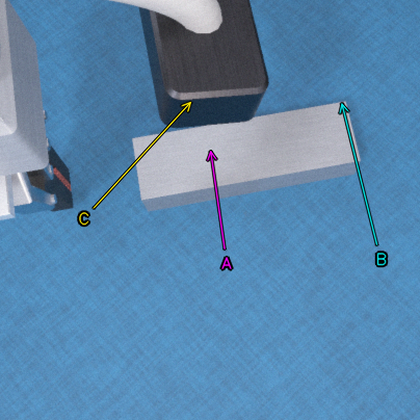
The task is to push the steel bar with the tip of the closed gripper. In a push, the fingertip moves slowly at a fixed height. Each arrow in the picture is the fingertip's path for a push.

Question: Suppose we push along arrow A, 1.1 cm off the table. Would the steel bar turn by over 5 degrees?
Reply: Yes.
